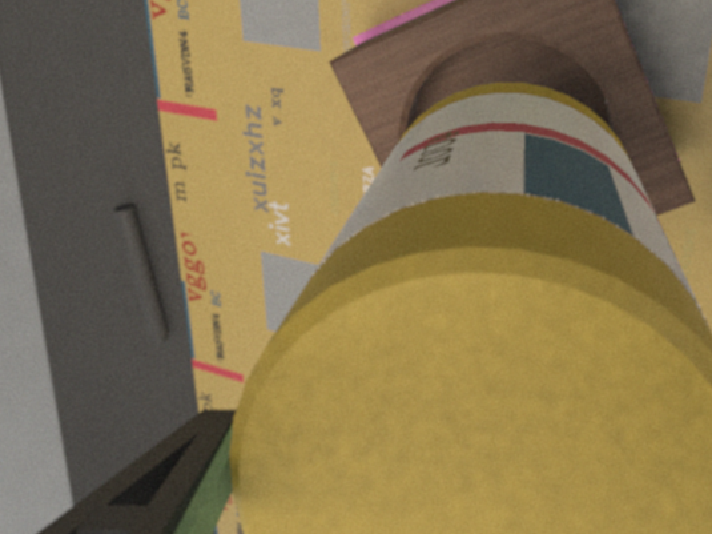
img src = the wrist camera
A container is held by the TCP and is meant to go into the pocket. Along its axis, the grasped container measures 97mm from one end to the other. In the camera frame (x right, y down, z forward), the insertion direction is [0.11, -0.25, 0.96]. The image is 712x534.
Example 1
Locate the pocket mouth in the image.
(508, 143)

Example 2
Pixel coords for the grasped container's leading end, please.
(508, 204)

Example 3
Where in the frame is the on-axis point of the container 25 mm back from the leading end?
(505, 246)

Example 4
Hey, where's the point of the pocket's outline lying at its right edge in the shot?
(613, 157)

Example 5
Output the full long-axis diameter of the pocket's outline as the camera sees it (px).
210

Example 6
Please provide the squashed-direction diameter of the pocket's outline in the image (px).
200

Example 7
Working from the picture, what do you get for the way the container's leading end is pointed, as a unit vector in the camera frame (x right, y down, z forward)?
[0.09, -0.24, 0.97]

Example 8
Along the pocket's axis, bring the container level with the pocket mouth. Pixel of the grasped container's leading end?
(514, 153)

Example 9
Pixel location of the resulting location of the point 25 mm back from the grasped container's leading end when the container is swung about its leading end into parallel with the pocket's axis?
(503, 247)

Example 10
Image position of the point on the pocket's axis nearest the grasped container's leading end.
(501, 192)

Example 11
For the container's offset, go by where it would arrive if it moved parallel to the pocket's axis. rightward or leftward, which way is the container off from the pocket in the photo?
rightward

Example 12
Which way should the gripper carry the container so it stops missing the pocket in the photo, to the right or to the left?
It should carry it to the left.

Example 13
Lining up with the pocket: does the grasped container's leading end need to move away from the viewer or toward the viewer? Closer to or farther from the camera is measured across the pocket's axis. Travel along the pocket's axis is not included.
toward

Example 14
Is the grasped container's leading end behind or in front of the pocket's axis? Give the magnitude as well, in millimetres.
3 mm behind

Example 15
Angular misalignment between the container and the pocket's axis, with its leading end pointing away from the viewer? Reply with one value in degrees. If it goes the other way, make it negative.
+1
